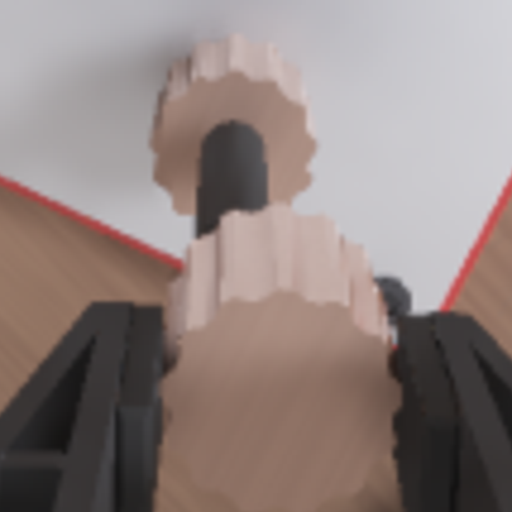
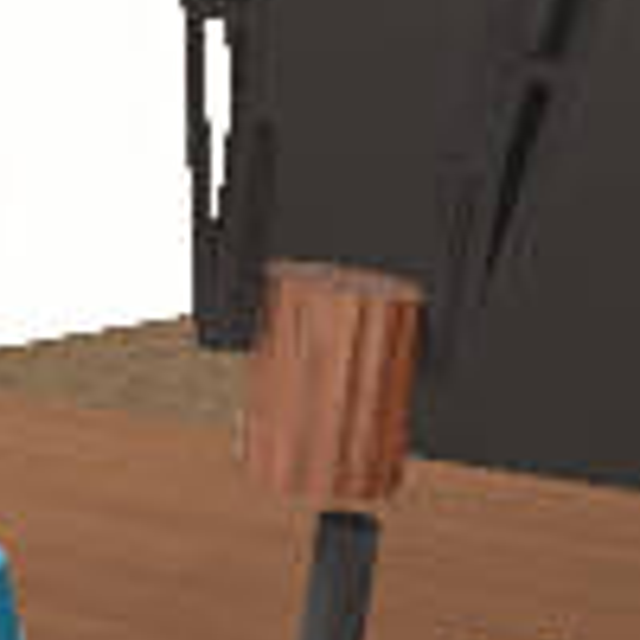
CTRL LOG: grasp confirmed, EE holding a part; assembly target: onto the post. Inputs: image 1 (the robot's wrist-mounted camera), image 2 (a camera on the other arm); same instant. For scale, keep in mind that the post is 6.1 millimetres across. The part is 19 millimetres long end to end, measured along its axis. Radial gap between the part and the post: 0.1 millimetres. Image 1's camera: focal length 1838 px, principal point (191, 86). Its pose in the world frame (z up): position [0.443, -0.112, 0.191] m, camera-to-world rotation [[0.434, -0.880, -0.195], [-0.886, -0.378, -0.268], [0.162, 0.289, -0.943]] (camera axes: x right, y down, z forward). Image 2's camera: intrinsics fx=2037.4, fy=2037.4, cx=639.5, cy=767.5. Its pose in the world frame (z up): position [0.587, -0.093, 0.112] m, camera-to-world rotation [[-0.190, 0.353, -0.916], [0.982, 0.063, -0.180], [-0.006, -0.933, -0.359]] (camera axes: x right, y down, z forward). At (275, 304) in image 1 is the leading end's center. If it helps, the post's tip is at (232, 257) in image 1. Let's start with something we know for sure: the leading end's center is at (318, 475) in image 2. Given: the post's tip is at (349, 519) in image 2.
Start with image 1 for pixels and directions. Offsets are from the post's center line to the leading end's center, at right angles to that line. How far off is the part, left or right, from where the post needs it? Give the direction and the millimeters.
3.1 mm right

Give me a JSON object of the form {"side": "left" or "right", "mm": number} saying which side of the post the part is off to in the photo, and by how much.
{"side": "right", "mm": 3.1}

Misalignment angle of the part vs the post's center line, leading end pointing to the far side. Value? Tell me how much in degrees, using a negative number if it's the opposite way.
-1

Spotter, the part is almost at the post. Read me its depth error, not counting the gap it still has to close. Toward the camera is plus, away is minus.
-2.7 mm

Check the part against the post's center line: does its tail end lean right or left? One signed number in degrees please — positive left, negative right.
0

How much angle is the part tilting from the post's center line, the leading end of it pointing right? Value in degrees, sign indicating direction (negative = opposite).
0
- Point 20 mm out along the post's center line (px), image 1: (231, 348)
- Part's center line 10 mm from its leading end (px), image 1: (278, 354)
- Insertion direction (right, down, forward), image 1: [0.02, -0.20, 0.98]
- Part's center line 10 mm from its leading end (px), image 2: (332, 372)
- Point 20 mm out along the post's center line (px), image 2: (380, 312)
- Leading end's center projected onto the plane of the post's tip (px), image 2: (313, 507)
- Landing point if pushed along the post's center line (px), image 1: (274, 291)
